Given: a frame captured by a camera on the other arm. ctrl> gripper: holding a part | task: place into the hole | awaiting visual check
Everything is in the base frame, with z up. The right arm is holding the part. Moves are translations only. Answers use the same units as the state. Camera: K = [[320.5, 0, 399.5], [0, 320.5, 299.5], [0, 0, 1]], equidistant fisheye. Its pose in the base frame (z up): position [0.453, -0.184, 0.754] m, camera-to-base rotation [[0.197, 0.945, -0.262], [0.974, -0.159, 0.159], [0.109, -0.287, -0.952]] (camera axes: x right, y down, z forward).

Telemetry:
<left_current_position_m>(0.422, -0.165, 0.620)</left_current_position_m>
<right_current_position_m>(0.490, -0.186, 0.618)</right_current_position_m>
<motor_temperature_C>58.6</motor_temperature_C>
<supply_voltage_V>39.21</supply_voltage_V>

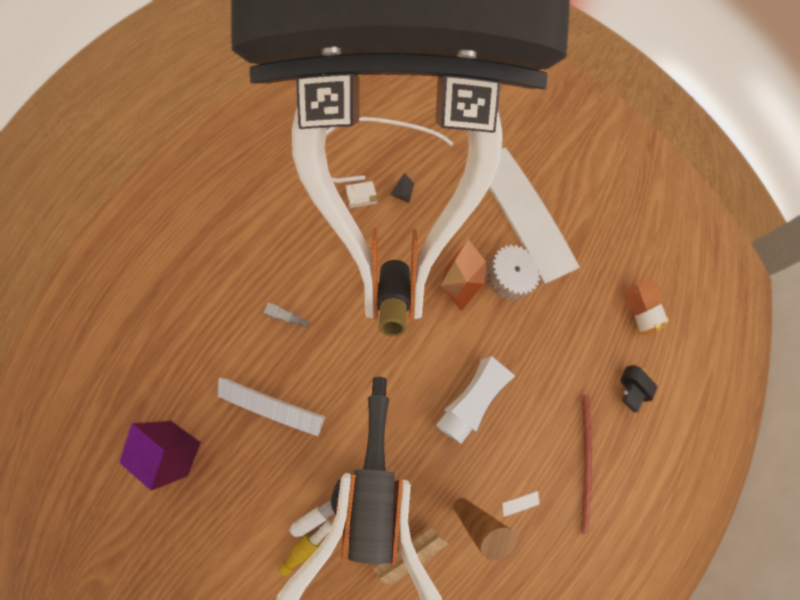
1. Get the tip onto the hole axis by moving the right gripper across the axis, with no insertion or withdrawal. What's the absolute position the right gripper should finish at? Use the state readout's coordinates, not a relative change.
(0.474, -0.180, 0.652)
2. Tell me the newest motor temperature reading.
58.6 C
